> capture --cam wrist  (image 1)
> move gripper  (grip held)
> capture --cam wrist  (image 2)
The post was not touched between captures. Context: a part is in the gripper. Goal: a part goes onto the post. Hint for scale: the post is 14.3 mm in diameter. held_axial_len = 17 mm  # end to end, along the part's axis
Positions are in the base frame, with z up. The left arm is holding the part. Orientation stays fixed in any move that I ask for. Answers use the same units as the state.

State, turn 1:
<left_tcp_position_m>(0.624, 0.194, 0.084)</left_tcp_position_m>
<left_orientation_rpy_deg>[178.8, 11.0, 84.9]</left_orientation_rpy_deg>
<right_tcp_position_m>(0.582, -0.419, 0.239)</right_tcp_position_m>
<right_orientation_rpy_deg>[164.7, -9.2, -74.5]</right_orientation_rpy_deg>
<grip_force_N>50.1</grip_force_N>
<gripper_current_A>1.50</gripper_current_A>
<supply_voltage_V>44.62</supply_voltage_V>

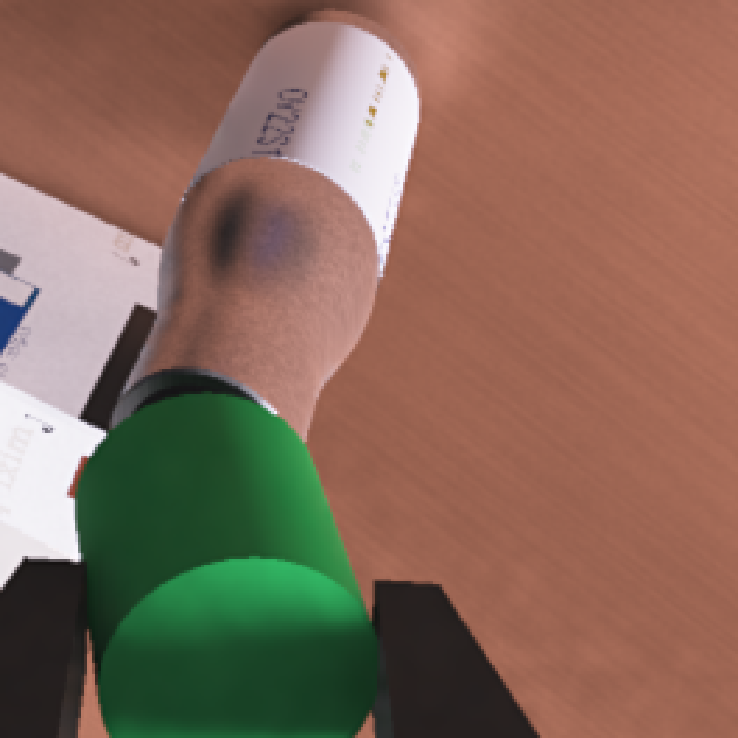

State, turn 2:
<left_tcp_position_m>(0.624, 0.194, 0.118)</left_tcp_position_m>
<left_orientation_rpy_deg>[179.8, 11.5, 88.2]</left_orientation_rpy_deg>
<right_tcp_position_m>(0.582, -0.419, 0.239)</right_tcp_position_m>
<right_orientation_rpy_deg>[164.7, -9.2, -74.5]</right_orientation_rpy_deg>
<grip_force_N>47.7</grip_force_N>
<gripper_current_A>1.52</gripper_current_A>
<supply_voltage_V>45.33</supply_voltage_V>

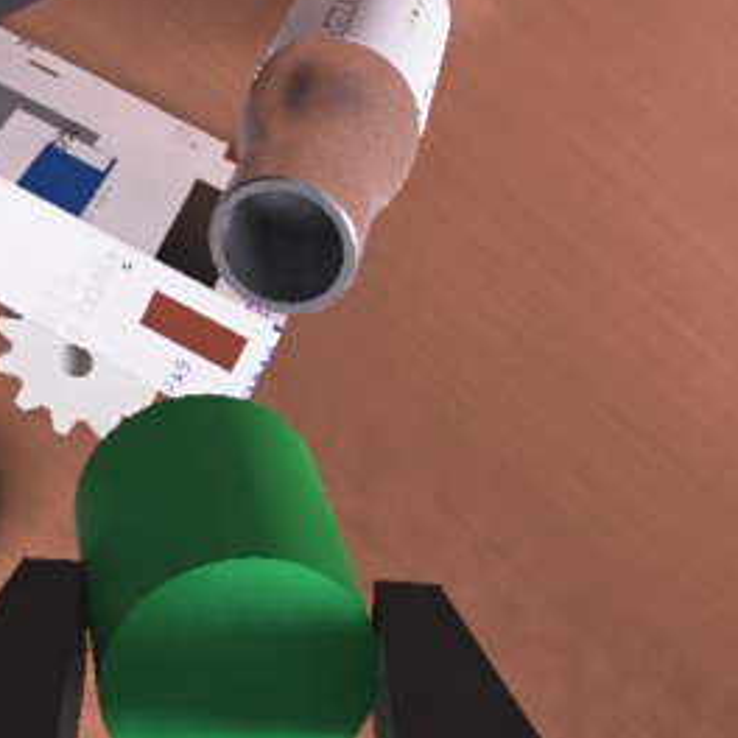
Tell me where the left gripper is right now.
(0.624, 0.194, 0.118)

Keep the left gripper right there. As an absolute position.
(0.624, 0.194, 0.118)
